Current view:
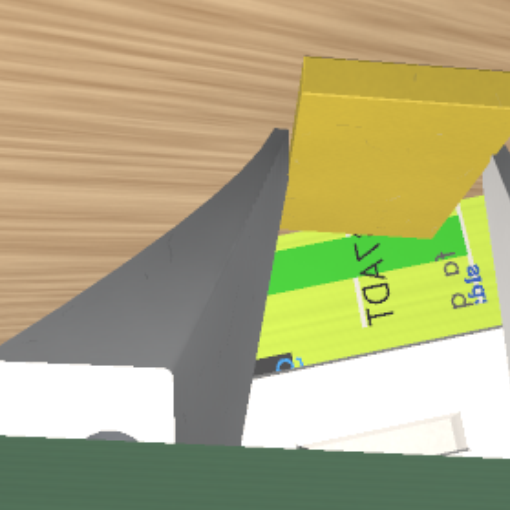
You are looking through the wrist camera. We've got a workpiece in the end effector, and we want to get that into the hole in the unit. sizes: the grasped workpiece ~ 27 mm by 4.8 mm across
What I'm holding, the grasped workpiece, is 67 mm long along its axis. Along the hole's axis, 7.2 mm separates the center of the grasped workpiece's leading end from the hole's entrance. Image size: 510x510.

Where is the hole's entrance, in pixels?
(383, 446)
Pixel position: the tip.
(356, 220)
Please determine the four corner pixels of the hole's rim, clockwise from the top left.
(298, 445), (460, 411), (468, 447), (303, 483)
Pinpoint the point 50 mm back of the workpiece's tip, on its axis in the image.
(396, 128)
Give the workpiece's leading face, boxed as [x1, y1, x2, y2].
[279, 201, 431, 239]
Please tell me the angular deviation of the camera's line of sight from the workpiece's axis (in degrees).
15°
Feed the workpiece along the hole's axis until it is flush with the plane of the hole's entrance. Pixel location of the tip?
(357, 229)
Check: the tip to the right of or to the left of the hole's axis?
left
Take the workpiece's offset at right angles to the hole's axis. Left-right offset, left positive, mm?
4.1 mm
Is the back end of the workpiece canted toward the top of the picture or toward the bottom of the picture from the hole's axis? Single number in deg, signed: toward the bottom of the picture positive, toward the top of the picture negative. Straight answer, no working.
-1
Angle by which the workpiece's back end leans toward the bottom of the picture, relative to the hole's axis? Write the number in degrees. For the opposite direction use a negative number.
-1
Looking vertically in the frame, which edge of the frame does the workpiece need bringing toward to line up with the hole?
The bottom edge
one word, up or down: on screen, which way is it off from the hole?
up
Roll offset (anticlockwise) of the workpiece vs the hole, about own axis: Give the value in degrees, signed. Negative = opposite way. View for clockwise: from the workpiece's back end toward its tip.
-13
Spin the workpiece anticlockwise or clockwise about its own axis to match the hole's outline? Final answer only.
anticlockwise
